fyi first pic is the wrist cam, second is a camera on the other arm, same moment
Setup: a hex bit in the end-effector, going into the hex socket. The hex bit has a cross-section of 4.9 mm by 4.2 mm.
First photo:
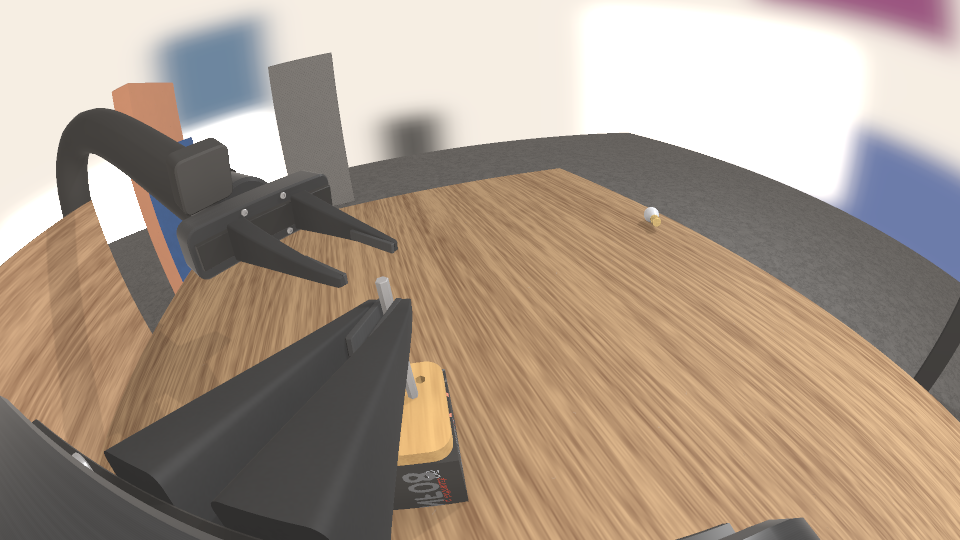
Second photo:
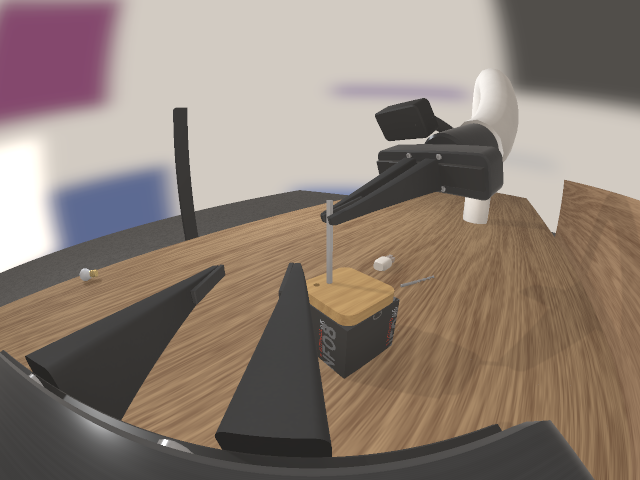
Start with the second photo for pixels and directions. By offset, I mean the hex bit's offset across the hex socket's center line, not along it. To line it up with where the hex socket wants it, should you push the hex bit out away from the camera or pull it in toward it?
Pull in

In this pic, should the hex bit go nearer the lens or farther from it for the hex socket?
Nearer

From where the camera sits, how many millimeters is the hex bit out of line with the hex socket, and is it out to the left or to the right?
9.4 mm, to the right

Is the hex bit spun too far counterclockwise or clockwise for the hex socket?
Clockwise
